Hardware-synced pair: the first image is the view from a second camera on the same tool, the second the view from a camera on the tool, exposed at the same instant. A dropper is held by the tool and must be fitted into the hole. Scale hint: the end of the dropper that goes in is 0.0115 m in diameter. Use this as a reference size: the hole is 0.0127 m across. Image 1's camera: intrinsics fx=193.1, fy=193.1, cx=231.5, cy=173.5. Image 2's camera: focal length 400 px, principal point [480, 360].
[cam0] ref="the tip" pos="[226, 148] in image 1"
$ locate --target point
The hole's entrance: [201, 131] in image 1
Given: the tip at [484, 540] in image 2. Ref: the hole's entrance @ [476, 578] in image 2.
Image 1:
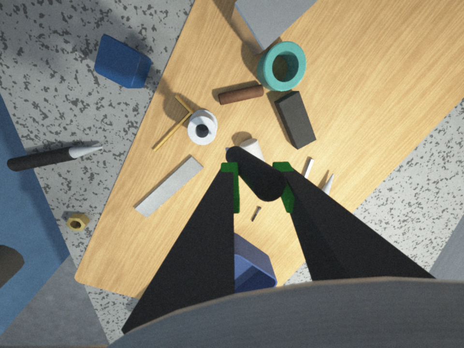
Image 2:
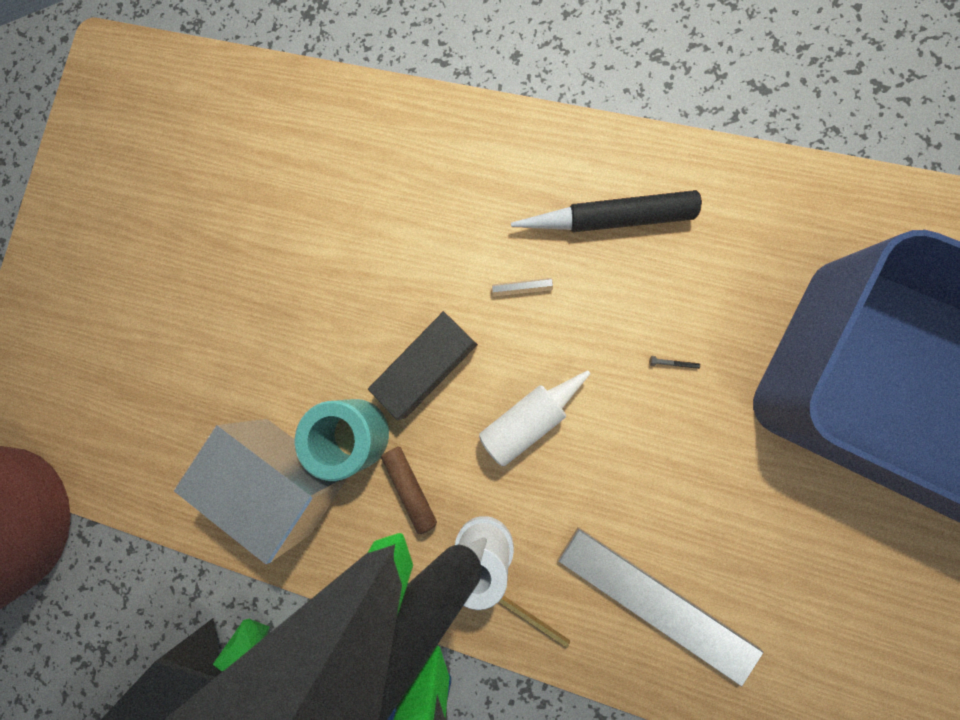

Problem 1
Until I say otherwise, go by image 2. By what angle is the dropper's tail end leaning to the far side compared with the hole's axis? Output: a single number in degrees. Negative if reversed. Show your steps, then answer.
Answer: Tip at [484, 540]
50 mm back along its center line: [440, 591]
If it were straight, that would be at [466, 611]
The difference has a component of 10.2 px to the near side
At about 3.76 px/mm, that's 10.2 / 3.76 = 2.7 mm
Its tail end leans asin(2.7 / 50) = 3° that way, so its tip points to the far side
Answer: -3
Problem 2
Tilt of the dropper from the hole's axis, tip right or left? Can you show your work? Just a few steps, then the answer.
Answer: Tip at [484, 540]
50 mm back along its center line: [440, 591]
If it were straight, that would be at [466, 611]
The difference has a component of 30.7 px left
At about 3.7 px/mm, that's 30.7 / 3.7 = 8.3 mm
Its tail end leans asin(8.3 / 50) = 10° that way, so its tip points right
Answer: right
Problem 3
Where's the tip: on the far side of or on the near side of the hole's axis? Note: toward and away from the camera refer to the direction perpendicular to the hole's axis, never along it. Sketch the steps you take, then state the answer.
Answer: Tip at [484, 540], hole at [476, 578]
Gap along the axis ≈ 19.1 mm
Pushed straight in, it lands at [488, 523]
Its miss has a component of 56.1 px to the near side
Scale that way ≈ 2.31 px/mm
Offset = 56.1 / 2.31 = 24.3 mm
Answer: near side
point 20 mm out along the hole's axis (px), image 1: [200, 135]
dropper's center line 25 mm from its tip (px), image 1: [233, 154]
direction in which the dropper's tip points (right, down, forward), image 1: [-0.22, -0.29, 0.93]
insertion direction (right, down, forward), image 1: [-0.09, -0.40, 0.91]
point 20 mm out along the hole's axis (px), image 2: [471, 603]
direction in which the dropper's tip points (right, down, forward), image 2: [0.25, 0.15, 0.96]
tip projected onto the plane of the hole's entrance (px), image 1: [225, 142]
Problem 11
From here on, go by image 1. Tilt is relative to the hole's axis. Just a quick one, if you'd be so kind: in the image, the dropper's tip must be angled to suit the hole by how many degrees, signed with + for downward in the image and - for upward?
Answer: -7°
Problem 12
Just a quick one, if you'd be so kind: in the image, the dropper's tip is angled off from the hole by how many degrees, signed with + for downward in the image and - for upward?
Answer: +7°
